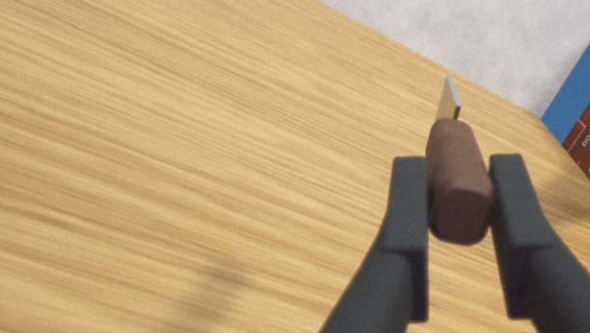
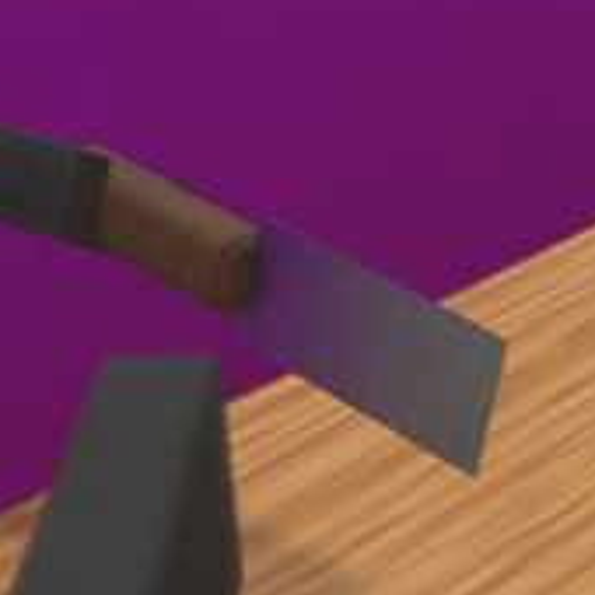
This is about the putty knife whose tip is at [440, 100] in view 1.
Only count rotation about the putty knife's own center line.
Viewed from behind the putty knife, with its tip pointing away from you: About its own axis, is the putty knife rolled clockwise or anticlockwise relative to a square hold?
clockwise
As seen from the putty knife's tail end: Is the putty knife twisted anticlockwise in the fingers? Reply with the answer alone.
no
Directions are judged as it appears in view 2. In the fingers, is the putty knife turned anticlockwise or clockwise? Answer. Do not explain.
anticlockwise
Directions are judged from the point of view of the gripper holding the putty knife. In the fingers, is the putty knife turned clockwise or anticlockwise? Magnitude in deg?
16° clockwise
